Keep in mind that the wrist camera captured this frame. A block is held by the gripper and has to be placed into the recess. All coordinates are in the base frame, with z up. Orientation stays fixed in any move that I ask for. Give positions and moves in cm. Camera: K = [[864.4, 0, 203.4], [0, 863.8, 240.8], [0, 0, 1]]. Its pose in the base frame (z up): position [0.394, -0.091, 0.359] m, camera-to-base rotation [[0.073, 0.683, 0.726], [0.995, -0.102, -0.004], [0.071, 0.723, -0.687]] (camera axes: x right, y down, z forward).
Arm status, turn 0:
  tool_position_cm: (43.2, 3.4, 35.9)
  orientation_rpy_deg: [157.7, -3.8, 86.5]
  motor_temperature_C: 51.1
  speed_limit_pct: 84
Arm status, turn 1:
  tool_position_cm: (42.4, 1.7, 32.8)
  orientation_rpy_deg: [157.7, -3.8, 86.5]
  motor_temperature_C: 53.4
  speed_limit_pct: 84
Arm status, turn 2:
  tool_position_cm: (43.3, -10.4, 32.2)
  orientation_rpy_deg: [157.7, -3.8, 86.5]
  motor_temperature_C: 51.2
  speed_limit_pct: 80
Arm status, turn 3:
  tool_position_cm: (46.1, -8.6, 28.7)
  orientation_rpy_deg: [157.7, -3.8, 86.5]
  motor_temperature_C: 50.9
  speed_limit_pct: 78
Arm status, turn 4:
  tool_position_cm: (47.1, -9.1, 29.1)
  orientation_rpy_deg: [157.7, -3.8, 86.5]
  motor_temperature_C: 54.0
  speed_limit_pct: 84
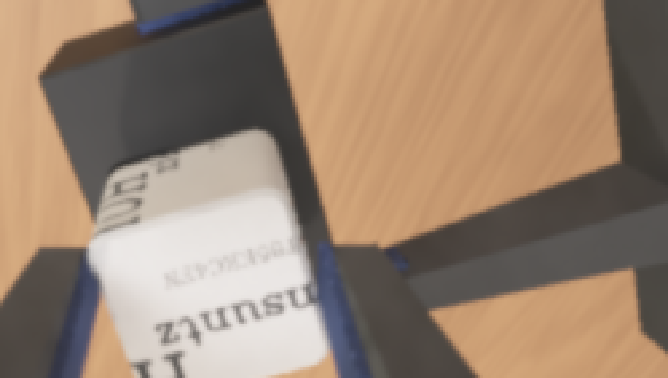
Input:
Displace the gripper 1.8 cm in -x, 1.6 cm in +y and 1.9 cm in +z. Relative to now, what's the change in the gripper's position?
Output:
(-1.8, 1.6, 1.9)

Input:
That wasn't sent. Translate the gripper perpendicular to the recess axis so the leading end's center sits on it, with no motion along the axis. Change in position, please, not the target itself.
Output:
(0.1, 0.0, 0.0)
